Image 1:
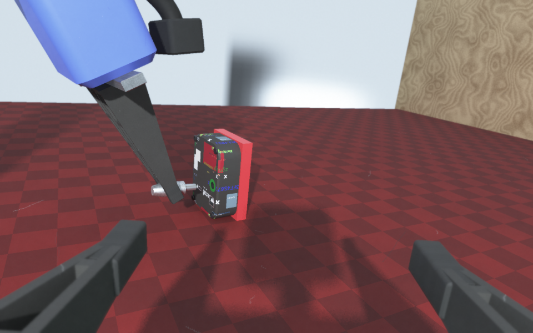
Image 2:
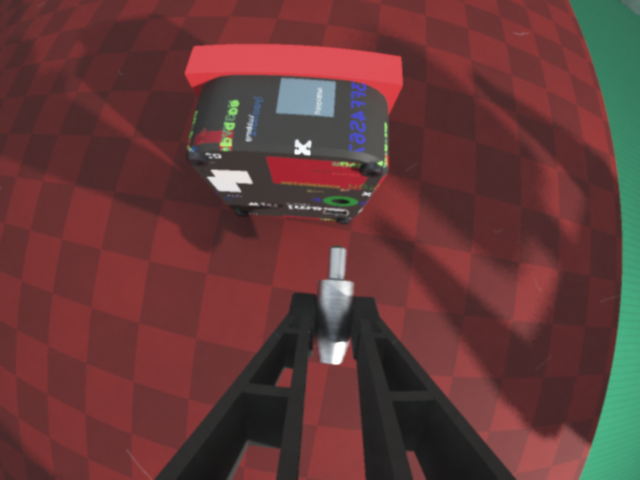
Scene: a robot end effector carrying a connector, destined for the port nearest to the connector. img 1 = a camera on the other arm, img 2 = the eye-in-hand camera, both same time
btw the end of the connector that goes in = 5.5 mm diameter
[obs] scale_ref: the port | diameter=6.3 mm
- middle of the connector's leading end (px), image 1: (195, 186)
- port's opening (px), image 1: (212, 185)
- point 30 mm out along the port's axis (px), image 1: (178, 189)
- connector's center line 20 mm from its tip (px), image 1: (172, 188)
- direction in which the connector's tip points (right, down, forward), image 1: [0.83, -0.06, 0.55]
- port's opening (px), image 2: (340, 201)
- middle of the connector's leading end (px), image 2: (338, 246)
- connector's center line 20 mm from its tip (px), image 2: (333, 310)
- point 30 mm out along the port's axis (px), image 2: (334, 293)
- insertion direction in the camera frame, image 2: [0.07, -0.99, 0.15]
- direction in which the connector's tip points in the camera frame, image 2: [0.07, -0.98, 0.18]
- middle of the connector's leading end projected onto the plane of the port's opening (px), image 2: (340, 200)
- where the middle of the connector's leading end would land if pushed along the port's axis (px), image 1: (212, 184)
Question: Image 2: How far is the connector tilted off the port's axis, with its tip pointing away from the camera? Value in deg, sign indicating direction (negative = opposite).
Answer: 2.0
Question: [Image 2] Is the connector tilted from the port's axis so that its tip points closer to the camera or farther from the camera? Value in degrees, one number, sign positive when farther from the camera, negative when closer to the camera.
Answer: 2.0
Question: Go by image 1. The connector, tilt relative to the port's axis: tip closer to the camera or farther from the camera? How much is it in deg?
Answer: 0.6° farther
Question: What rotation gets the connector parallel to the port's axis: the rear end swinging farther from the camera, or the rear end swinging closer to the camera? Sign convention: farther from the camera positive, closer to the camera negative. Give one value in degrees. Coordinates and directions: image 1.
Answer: 0.6
